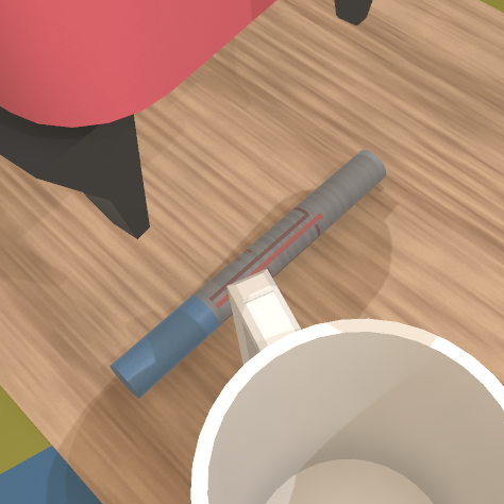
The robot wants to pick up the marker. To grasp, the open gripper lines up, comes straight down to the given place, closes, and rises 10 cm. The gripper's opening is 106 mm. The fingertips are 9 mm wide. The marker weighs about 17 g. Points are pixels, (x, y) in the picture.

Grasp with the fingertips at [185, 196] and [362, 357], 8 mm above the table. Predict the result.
It's held firmly, and lifts cleanly.
